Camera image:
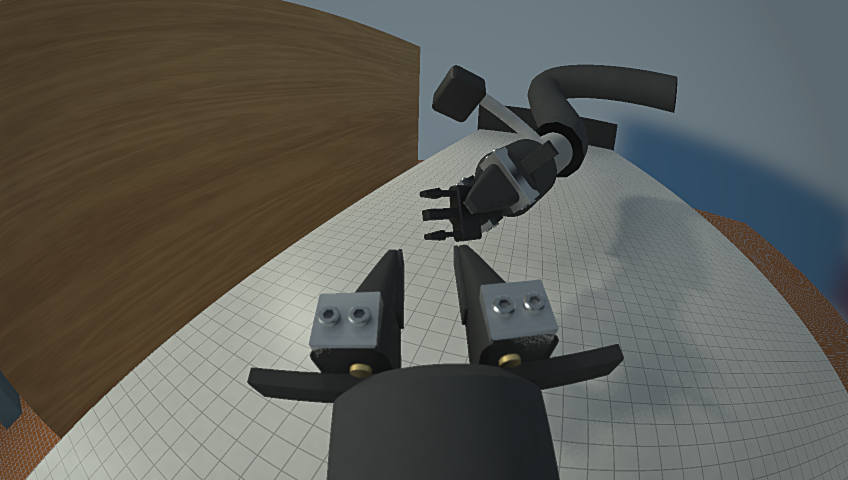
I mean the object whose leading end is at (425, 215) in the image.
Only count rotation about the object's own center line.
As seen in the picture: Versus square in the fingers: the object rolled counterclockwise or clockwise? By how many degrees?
19 degrees clockwise

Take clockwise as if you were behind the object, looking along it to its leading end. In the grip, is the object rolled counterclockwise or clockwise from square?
counterclockwise

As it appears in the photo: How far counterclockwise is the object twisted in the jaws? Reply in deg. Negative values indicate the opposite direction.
-19
